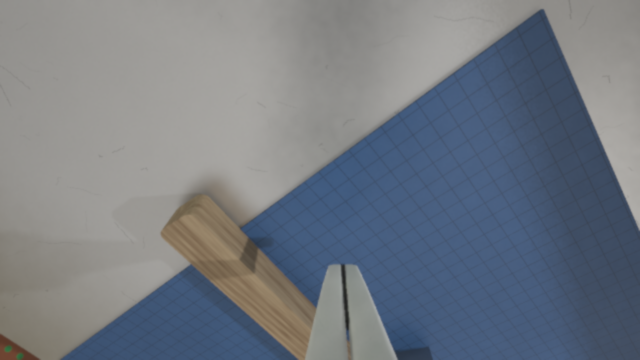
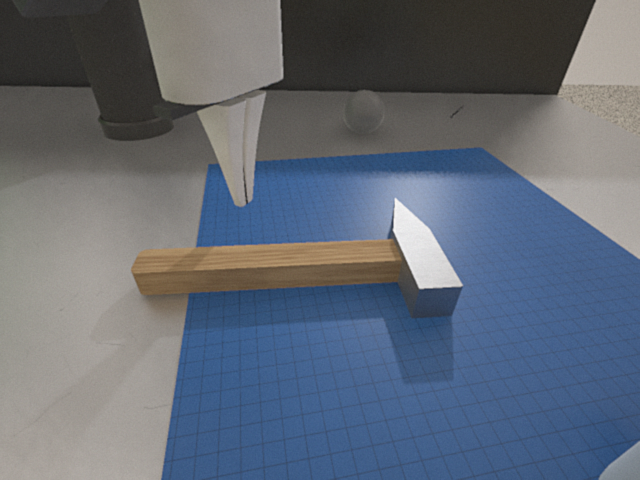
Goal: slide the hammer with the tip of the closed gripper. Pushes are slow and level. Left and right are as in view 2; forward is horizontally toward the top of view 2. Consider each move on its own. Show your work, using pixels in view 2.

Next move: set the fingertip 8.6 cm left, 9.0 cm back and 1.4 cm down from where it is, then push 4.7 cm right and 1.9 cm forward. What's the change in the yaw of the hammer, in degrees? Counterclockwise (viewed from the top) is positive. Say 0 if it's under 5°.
Center of mass: (401, 259)
Path: (77, 298) to (167, 278)
Looking along the push, its line passes 3.8 cm left of the center of mass.
The fingertip meets that side 47° from head-on, so it slides along it, and the force ends up near the center of mass.
Answer: 0

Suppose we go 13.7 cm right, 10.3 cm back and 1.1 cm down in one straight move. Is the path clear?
Path of the gripper's tip: (244, 202) to (454, 316)
Height above the table: 2.7 cm to 1.5 cm
After 10.4 cm, a finger hits the hammer at (356, 262).
Answer: No.

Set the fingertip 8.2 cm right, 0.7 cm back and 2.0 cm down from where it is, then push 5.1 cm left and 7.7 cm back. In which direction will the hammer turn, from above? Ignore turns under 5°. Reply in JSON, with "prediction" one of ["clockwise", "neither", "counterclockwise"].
Center of mass: (401, 259)
Path: (348, 230) to (275, 300)
Looking along the push, its line passes 5.2 cm right of the center of mass.
Pushing on the right turns it counterclockwise.
Answer: {"prediction": "counterclockwise"}

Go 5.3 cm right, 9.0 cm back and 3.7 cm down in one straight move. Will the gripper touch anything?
Path of the gripper's tip: (244, 202) to (309, 326)
Height above the table: 2.7 cm to -1.1 cm
After 4.4 cm, a finger hits the hammer at (262, 245).
Answer: Yes

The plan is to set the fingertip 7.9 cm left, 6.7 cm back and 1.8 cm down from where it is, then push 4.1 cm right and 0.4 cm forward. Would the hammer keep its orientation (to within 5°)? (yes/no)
Center of mass: (401, 259)
Path: (110, 276) to (174, 273)
Looking along the push, its line passes 0.1 cm left of the center of mass.
That leaves almost no lever to turn it.
Answer: yes

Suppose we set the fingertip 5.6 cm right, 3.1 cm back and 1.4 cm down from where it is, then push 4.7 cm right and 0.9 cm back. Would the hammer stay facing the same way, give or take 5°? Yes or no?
Center of mass: (401, 259)
Path: (315, 242) to (380, 250)
Looking along the push, its line passes 0.7 cm left of the center of mass.
The fingertip meets that side 74° from head-on, so it slides along it, and the force ends up right of the center of mass.
That turns it counterclockwise.
Answer: No
